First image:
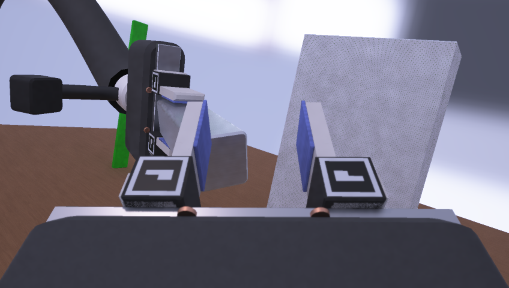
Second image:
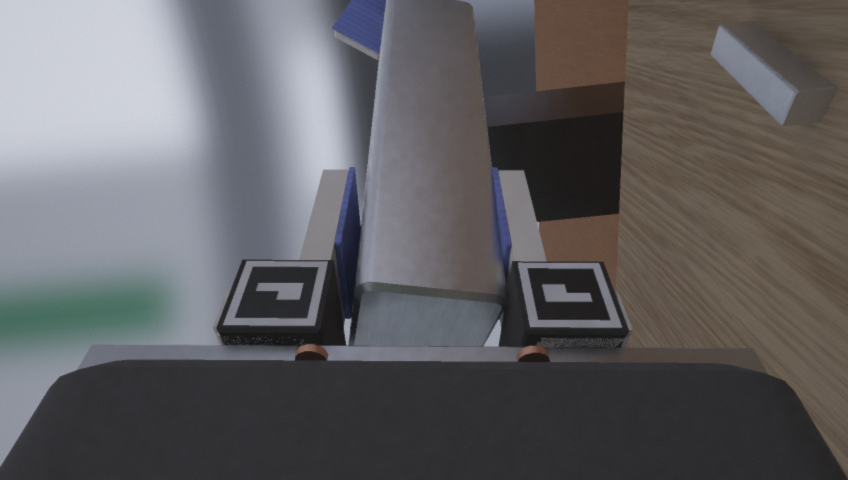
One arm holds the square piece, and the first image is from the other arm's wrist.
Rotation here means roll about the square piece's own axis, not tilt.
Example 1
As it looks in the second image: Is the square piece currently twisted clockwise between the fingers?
Yes

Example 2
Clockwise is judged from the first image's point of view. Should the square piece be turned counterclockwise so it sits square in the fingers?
No
